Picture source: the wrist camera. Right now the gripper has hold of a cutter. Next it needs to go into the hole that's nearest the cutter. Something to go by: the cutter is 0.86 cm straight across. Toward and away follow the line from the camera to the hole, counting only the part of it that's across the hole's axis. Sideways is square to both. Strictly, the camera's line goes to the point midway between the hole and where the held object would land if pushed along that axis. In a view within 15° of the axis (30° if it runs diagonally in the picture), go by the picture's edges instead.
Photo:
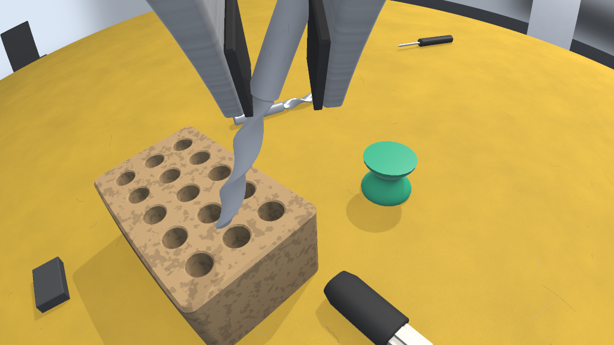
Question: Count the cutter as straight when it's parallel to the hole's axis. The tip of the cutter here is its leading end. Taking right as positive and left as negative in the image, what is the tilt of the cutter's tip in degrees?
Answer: -21.9°
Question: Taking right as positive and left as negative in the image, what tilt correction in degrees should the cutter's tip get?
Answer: 21.9°
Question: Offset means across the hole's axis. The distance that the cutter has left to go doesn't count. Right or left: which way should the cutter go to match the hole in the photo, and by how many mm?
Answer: Right, 2.8 mm
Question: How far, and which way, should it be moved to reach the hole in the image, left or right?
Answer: 2.8 mm right
